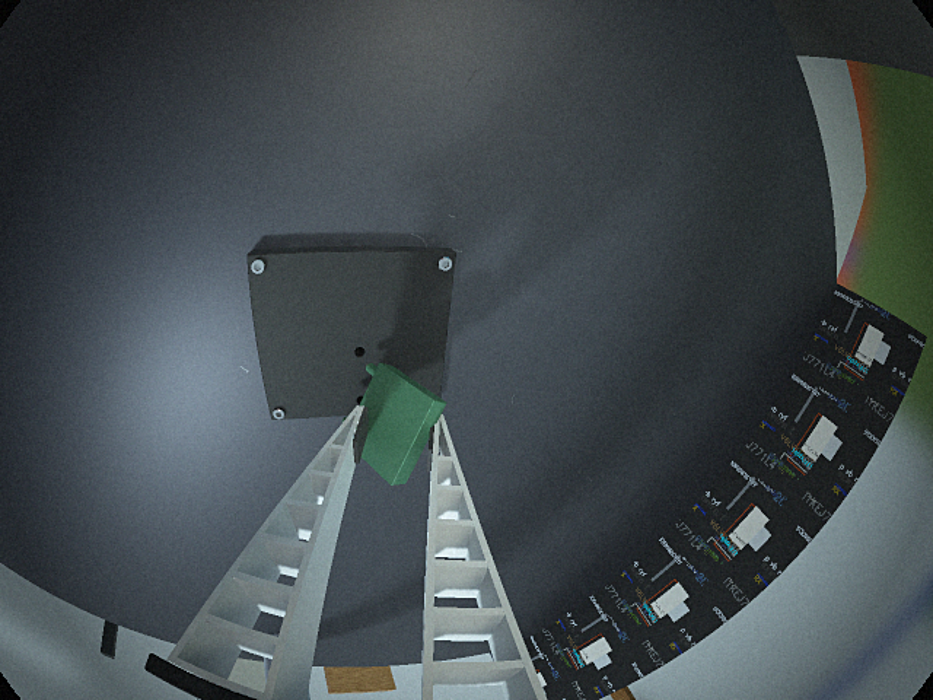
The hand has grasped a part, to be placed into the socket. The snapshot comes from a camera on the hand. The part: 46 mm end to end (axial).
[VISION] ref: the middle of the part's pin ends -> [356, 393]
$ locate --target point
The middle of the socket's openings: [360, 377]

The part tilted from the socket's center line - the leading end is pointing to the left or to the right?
left
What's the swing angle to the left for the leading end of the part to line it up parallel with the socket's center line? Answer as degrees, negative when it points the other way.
-30
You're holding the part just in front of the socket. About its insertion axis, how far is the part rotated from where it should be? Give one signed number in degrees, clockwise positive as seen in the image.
+31°
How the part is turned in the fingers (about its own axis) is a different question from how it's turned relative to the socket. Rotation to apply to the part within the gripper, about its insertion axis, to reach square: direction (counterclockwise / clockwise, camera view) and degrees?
counterclockwise, 32°
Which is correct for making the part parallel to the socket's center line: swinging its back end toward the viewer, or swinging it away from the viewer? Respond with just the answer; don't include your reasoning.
toward
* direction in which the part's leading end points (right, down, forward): [-0.74, -0.39, 0.54]
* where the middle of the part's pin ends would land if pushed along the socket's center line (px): [355, 379]
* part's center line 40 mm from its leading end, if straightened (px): [364, 450]
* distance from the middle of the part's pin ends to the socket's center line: 3 mm
